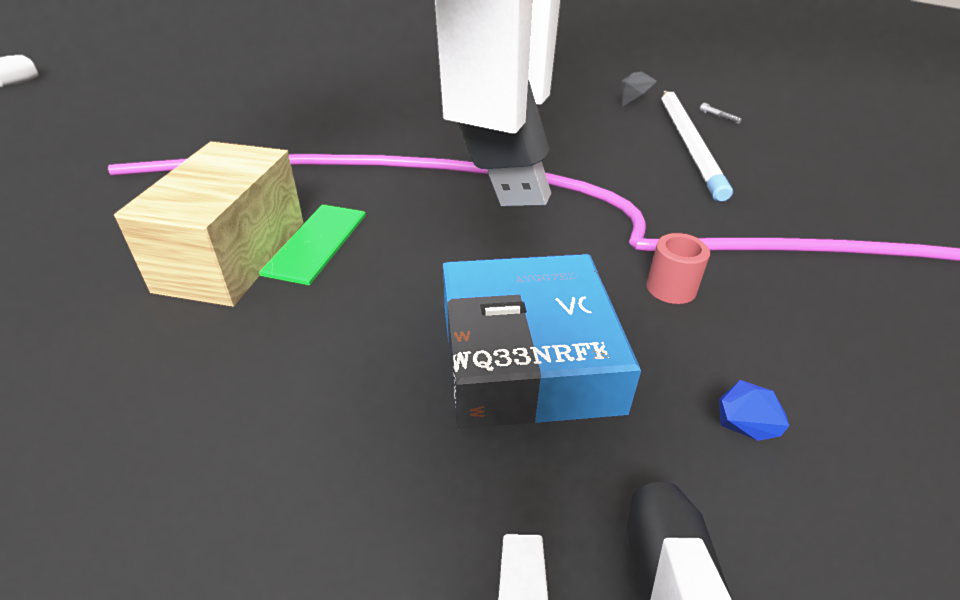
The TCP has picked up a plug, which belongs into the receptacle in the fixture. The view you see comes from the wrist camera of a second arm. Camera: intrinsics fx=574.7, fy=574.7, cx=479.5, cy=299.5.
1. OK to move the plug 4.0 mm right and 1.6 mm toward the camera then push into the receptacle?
No. That move goes the wrong way. Tilt the plug's top 20 degrees right and 5 degrees away from the camera, pivoting on its lower end. Twist it 31 degrees counterclockwise, as seen from its top. Shift the plug 4.0 mm left and 1.6 mm toward the camera. Then push it straight in.
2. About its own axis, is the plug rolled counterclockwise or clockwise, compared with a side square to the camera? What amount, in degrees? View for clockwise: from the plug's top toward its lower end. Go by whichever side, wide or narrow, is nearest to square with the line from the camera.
Clockwise, 31 degrees
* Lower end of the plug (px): [526, 200]
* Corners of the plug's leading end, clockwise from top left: [507, 195], [552, 193], [546, 205], [500, 206]
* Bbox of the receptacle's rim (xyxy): [480, 301, 527, 315]
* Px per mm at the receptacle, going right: 3.6
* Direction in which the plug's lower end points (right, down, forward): [0.33, 0.68, 0.65]
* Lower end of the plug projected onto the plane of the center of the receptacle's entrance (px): [518, 305]
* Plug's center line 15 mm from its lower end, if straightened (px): [530, 141]
